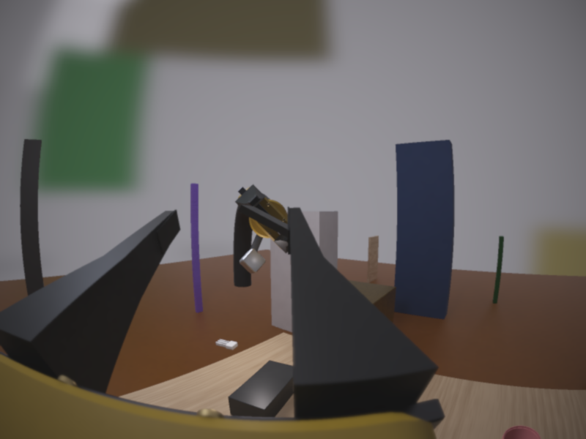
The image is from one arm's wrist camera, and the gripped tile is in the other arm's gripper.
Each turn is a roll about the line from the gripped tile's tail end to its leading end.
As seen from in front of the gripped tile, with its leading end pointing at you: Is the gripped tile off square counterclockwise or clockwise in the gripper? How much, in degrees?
counterclockwise, 18°
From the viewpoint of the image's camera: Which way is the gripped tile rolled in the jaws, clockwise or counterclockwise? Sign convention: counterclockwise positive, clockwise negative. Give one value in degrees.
18
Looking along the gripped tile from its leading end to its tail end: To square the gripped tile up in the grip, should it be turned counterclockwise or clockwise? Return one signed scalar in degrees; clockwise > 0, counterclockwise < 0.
18
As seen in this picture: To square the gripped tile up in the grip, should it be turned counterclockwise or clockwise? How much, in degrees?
clockwise, 18°
